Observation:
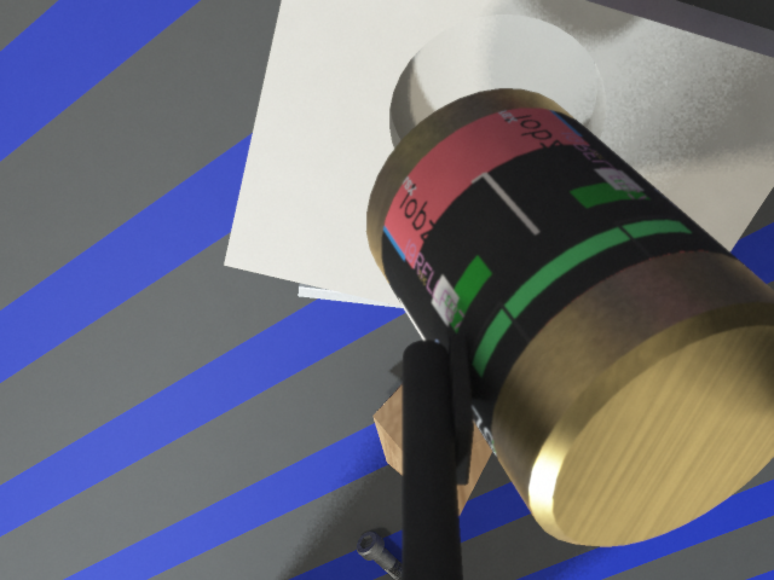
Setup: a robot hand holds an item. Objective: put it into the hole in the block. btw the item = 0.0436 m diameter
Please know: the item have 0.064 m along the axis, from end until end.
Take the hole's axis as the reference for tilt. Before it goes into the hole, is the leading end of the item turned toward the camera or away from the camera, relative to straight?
toward
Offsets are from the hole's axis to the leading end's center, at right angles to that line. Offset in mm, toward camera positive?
3.2 mm
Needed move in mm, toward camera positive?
-3.2 mm
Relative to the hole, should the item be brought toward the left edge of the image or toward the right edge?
It should be brought toward the right edge.
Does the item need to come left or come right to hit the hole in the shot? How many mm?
Right, 6.6 mm
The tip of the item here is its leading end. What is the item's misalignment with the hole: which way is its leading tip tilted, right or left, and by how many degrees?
Left, 21 degrees
